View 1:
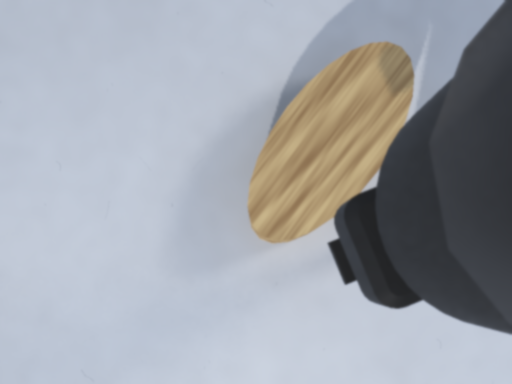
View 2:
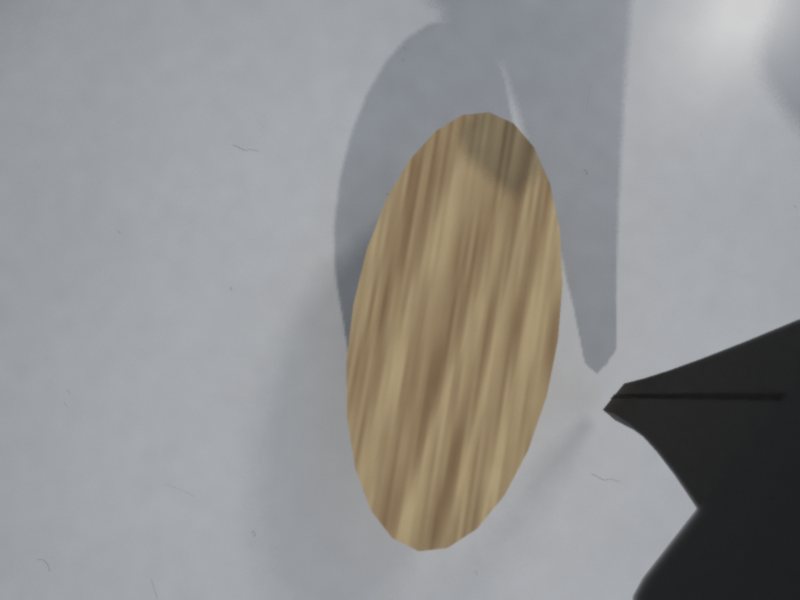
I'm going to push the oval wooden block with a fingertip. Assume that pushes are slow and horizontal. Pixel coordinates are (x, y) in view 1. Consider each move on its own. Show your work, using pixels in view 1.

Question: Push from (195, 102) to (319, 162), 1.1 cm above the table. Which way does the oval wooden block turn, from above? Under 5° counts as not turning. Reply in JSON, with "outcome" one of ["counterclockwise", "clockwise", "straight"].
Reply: Center of mass: (327, 146)
Looking along the push, its line passes 0.7 cm right of the center of mass.
Pushing on the right turns it counterclockwise.
Answer: {"outcome": "counterclockwise"}

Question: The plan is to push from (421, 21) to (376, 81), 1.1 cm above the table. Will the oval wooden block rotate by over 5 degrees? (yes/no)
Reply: Center of mass: (327, 146)
The line of the push goes through the center of mass.
That leaves almost no lever to turn it.
Answer: no
